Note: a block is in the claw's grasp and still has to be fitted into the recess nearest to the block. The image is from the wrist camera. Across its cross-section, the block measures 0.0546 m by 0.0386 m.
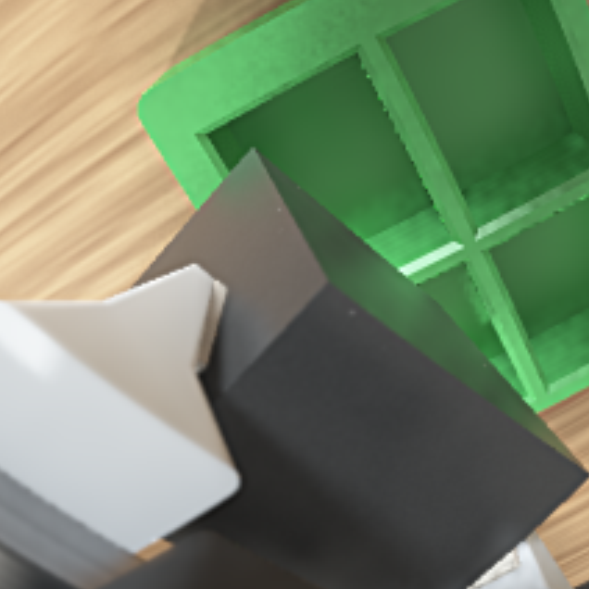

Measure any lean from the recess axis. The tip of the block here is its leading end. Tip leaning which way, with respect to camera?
Away from the camera.
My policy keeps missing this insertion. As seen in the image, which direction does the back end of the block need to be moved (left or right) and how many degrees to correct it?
Left, 11 degrees
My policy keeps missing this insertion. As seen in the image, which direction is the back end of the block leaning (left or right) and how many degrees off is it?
Right, 11 degrees
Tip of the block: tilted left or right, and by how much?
Left by 11°
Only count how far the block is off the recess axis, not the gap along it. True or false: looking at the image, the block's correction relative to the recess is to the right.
True
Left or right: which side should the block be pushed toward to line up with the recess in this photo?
right
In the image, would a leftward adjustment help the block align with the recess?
No
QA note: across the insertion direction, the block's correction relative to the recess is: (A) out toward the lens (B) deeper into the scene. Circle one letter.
A
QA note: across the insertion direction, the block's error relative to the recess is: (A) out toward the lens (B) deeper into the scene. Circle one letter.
B
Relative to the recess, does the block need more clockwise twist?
Yes.
